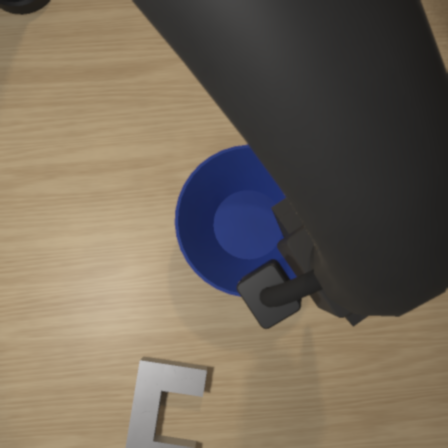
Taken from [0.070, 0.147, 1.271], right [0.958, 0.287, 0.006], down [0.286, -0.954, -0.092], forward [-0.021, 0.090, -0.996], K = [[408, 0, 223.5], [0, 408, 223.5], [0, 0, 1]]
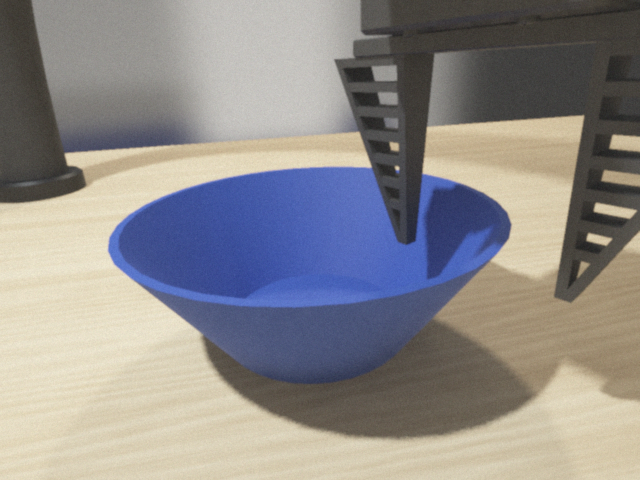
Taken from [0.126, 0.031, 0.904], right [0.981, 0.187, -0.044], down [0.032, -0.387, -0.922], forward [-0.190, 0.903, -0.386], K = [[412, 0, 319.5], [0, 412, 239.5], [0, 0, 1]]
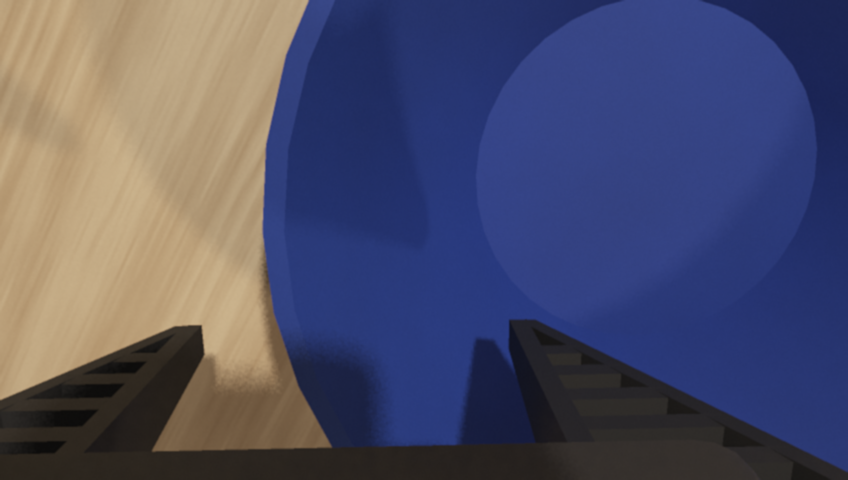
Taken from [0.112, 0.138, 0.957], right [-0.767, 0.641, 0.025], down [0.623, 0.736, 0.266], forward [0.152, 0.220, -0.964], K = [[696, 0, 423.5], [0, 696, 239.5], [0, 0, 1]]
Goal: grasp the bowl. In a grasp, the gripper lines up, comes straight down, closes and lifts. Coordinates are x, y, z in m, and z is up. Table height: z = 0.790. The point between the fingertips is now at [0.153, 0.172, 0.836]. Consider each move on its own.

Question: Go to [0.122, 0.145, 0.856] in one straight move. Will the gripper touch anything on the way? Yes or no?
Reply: No

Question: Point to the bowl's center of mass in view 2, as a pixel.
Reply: [313, 275]

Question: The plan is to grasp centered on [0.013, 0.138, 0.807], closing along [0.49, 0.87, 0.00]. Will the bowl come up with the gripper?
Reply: No

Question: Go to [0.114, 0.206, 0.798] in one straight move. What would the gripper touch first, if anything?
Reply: The bowl
